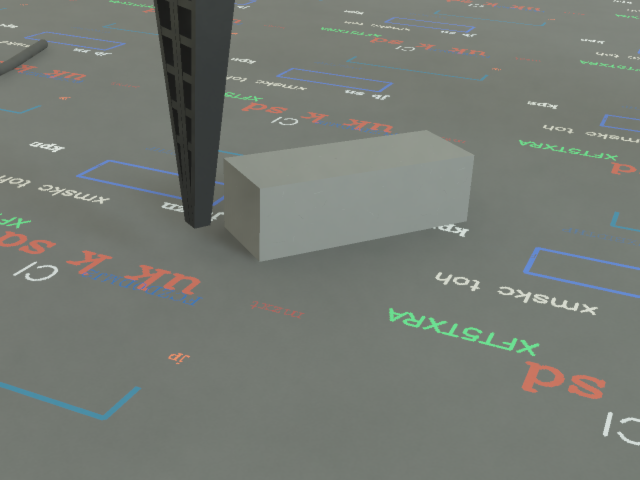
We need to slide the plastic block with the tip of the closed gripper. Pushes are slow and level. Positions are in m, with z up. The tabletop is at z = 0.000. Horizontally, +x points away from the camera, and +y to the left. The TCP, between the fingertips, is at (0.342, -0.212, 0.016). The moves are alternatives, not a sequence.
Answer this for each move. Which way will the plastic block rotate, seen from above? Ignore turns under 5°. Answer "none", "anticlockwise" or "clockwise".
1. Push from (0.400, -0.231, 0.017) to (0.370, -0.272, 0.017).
anticlockwise
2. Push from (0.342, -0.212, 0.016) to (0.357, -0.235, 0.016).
none
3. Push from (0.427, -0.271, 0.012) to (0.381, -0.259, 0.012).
clockwise
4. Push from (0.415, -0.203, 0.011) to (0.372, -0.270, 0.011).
anticlockwise
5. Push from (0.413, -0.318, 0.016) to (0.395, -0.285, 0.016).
none
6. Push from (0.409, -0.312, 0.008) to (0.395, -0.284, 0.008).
none
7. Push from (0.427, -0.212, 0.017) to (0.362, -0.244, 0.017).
anticlockwise
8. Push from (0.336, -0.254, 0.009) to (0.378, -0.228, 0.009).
clockwise
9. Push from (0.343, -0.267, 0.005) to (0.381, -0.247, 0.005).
clockwise
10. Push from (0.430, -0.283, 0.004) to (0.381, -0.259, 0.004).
clockwise
